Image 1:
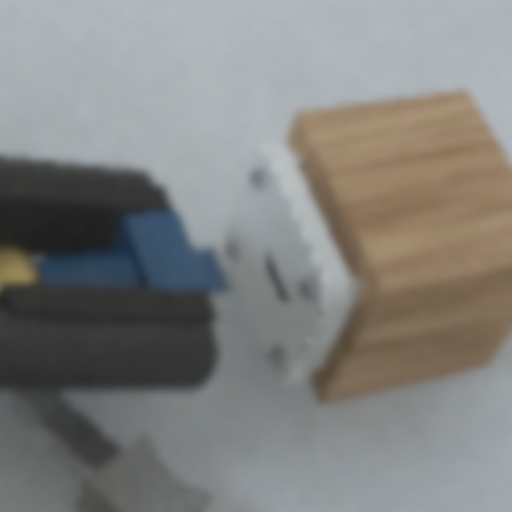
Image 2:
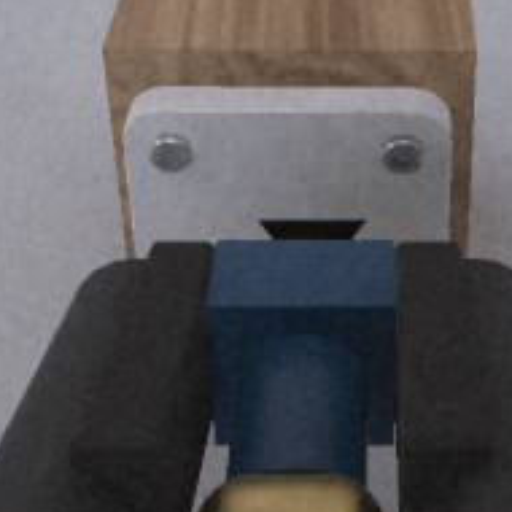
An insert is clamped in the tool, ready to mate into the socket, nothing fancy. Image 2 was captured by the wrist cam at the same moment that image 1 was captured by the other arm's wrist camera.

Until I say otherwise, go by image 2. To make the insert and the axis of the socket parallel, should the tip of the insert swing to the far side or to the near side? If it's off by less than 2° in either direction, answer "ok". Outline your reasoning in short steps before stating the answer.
If it were straight, the insert would be seen about 40° from end-on
It's seen about 36° from end-on
Its tail end leans 40 - 36 = 4° to the near side, so its tip points to the far side
Answer: Near side
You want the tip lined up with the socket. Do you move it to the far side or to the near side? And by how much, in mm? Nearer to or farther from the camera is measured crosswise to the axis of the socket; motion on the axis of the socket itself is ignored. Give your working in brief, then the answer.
Image 2: tip at (310, 262), socket at (312, 230)
Image 1: tip at (221, 272), socket at (275, 278)
Let g be the gap along the axis, d the offset away from image 2's camera, and s the offset to the right in image 2
s ≈ 0.1 mm
In image 2 it looks 3.3 mm out along the axis: 0.63 g + 0.78 d = 3.3
In image 1 it looks 9.7 mm out along the axis: 0.92 g + 0.36 d - 0.19 s = 9.7
Solving: g = 13.0 mm, d = -6.3 mm
Answer: Far side, 6.3 mm
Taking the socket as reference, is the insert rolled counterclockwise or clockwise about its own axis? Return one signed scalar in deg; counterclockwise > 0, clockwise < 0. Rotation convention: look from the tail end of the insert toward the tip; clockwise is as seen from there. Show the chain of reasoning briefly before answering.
Across its tip, its midline runs from (266, 262) to (354, 262)
Matched to the socket, that would run from (266, 262) to (354, 262)
So it's rolled about 0°
Answer: 0
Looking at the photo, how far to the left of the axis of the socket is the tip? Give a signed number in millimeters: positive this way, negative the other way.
-0.1
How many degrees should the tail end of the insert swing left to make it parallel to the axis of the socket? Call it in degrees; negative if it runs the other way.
0
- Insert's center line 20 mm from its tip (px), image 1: (119, 284)
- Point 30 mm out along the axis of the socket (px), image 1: (126, 302)
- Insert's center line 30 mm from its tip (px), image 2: (297, 464)
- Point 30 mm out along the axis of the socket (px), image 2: (298, 422)
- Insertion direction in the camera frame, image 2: [0.01, -0.52, 0.85]
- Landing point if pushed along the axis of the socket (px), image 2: (315, 189)
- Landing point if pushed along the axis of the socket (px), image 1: (284, 261)
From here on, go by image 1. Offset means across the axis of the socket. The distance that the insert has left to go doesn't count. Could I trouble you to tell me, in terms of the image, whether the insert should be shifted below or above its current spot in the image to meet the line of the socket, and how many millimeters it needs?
Below, 2.8 mm
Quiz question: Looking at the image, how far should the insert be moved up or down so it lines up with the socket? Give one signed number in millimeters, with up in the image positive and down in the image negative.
-2.8 mm
